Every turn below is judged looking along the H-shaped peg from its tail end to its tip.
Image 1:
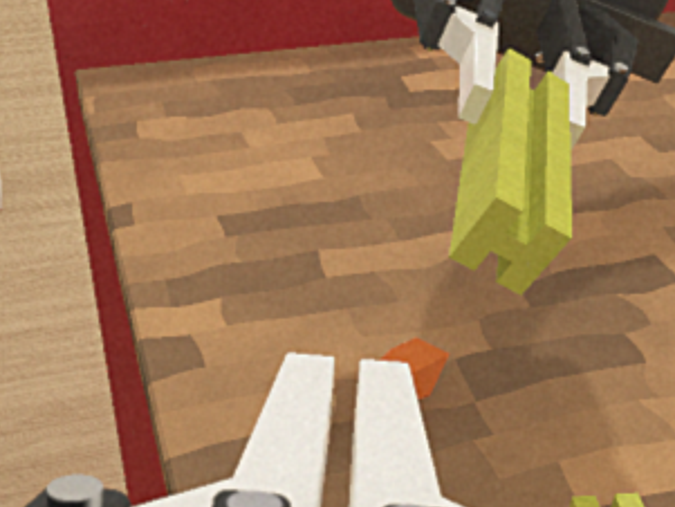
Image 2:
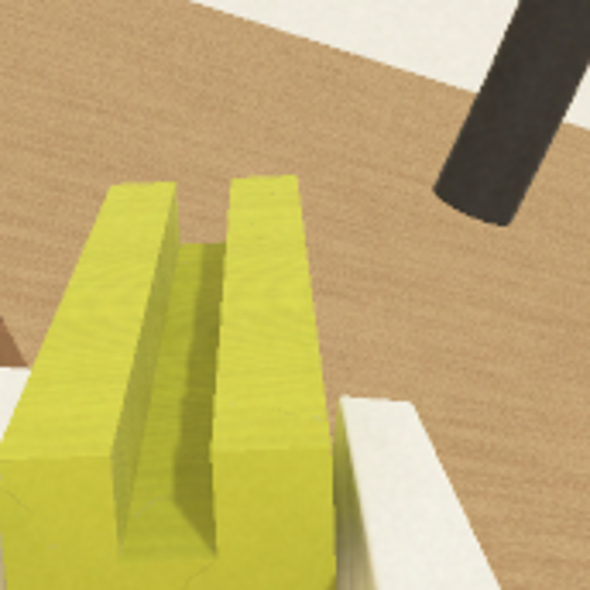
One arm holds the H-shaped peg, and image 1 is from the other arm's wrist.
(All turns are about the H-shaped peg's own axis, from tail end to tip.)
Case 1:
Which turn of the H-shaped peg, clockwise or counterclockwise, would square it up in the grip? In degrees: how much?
8° clockwise
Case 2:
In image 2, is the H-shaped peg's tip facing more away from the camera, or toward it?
Away
